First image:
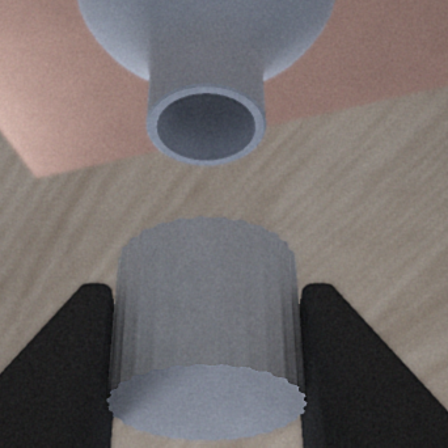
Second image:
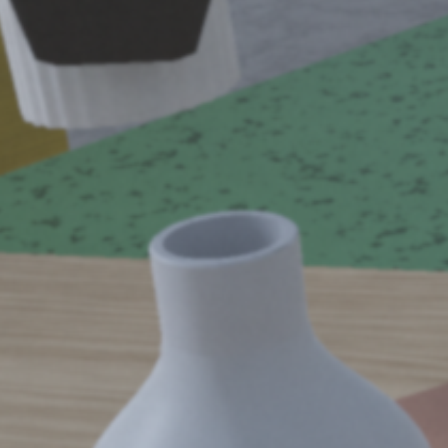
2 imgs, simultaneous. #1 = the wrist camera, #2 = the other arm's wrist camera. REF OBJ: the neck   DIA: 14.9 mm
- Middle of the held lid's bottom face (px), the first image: (207, 265)
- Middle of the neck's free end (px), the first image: (206, 128)
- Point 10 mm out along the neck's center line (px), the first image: (206, 192)
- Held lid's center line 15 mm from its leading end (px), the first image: (206, 390)
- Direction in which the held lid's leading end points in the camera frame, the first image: [0.00, -0.77, 0.64]
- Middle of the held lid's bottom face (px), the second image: (131, 92)
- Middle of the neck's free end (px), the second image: (223, 236)
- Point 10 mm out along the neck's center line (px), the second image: (211, 138)
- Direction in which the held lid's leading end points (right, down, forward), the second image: [0.14, 0.90, 0.42]
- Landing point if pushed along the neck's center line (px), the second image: (154, 246)
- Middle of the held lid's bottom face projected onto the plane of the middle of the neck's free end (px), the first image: (207, 164)
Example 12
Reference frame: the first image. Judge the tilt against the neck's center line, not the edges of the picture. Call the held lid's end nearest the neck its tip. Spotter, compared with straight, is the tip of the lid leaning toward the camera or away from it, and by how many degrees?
Toward the camera, 2.9°
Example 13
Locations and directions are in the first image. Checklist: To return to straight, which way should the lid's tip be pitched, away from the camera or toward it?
The tip should be pitched 2.9° away from the camera.
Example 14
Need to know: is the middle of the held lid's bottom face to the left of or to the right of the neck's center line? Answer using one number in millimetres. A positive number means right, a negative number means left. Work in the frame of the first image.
+0.1
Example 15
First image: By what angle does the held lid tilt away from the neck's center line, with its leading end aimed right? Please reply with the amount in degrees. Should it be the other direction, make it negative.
+0.1
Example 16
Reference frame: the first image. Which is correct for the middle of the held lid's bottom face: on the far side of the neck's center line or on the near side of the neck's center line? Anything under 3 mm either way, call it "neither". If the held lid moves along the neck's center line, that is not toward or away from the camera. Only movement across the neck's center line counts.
Far side
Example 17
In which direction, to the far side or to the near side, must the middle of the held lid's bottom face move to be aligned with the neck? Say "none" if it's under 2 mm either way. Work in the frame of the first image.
Near side
